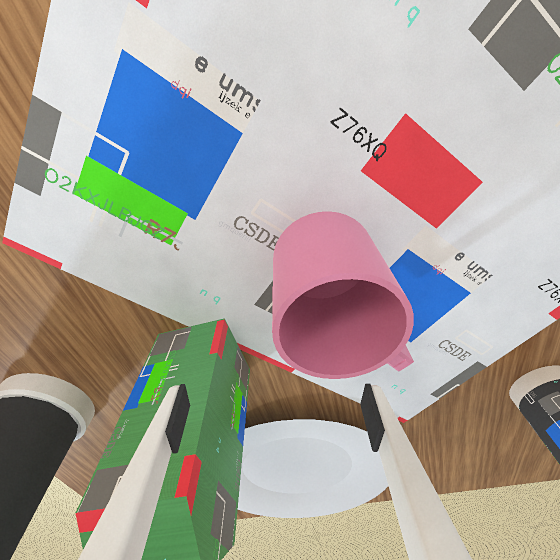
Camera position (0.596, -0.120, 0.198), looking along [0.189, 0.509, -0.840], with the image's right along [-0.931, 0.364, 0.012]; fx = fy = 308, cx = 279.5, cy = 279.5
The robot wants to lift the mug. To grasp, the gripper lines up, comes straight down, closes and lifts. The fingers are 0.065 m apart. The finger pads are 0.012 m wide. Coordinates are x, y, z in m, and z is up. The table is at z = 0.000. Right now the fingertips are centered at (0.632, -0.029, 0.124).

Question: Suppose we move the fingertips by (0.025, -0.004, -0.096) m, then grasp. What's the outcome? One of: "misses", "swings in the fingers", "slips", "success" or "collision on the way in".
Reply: success
